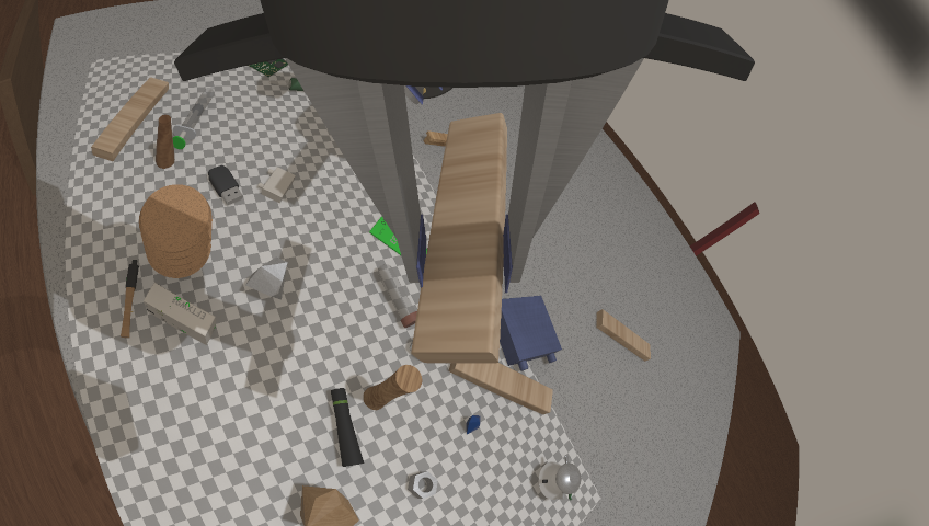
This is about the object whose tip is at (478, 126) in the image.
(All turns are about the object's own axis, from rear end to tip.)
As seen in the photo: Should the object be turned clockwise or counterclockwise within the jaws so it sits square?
Clockwise

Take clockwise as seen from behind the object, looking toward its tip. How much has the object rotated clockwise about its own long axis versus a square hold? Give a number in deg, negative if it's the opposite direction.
-17

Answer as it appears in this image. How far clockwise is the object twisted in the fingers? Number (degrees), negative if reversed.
-17
